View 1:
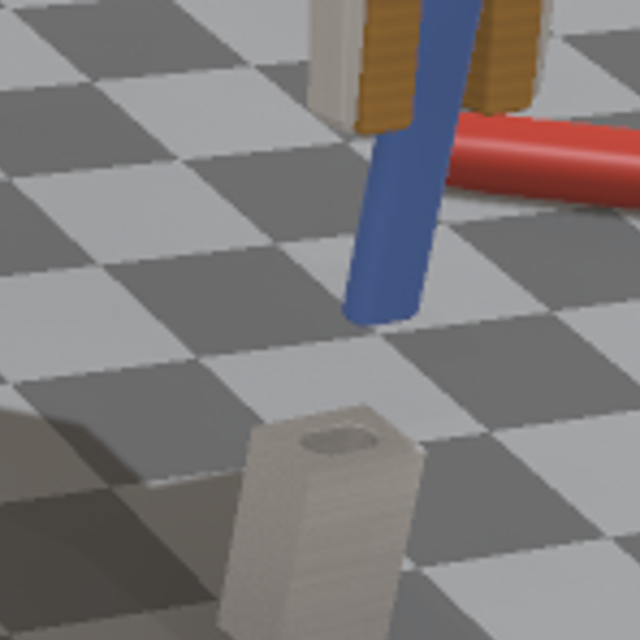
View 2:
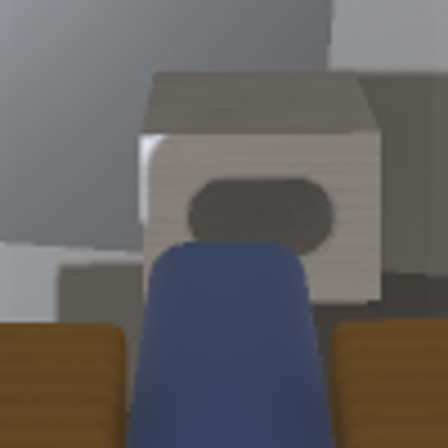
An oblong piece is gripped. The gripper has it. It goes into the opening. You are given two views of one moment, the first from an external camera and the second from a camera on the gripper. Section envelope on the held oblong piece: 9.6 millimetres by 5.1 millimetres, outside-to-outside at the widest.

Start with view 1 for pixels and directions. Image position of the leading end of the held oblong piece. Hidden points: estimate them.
(379, 315)

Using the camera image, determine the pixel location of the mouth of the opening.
(339, 438)

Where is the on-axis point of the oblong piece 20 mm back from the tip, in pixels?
(412, 147)

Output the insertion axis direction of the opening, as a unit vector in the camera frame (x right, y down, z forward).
[-0.10, 0.77, 0.63]

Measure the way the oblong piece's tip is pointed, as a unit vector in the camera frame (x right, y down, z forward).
[-0.10, 0.77, 0.63]

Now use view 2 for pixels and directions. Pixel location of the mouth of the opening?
(260, 219)

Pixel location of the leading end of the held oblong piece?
(227, 280)

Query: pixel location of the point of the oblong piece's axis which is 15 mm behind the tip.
(228, 357)

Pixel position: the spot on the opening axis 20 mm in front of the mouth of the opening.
(268, 301)

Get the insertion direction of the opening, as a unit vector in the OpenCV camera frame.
[0.02, -0.20, 0.98]

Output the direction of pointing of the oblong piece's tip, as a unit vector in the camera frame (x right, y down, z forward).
[0.02, -0.20, 0.98]

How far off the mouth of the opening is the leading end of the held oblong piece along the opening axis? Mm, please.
15 mm

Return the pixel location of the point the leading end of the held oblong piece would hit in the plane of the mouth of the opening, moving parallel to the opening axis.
(226, 220)

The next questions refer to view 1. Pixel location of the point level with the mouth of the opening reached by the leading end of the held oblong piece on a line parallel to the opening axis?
(355, 434)

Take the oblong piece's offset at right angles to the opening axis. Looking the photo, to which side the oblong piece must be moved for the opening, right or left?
Left

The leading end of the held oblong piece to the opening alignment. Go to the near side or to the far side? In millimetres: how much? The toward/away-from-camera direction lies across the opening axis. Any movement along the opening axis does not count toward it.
2 mm to the near side

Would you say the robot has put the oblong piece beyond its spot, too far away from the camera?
Yes
